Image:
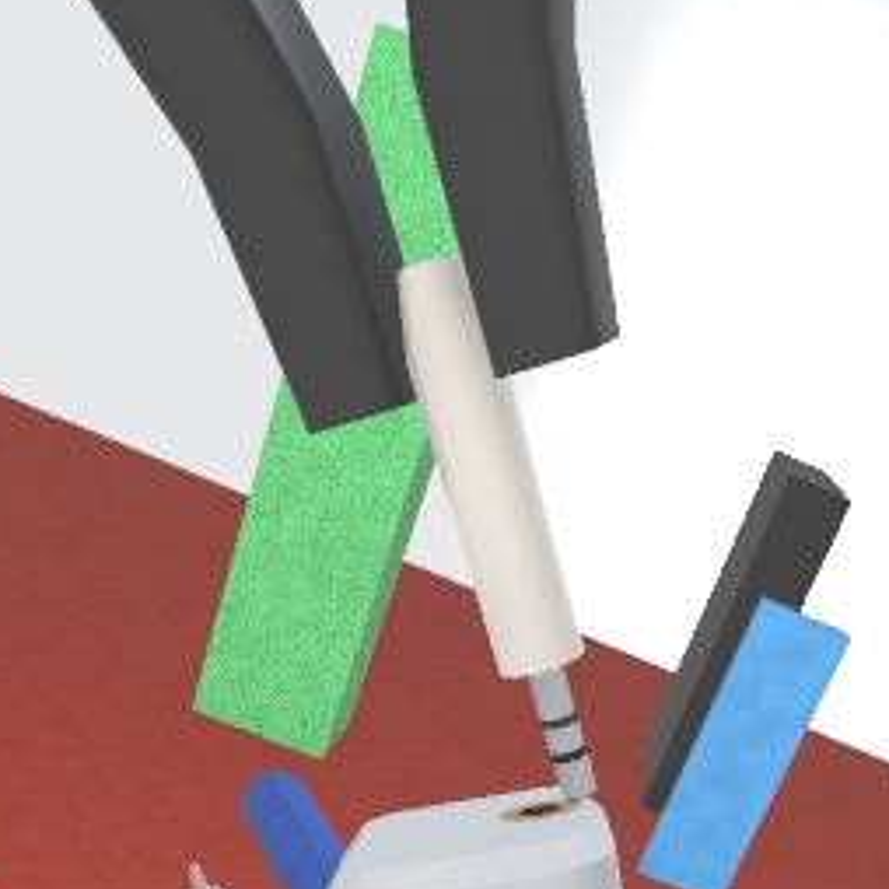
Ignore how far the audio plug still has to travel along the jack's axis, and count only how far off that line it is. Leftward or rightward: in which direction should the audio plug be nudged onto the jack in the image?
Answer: Leftward

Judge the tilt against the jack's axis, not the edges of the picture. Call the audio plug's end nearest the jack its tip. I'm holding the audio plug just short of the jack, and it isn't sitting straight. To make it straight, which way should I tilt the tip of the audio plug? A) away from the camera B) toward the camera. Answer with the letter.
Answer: B

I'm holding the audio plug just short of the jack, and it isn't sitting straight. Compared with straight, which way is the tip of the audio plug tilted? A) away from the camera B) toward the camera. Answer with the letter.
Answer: A

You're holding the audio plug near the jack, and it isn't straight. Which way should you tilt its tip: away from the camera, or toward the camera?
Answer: toward

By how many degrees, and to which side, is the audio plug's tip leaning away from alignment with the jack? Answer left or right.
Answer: 6.7 degrees, right

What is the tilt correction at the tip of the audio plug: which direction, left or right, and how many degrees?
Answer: Left, 6.7°
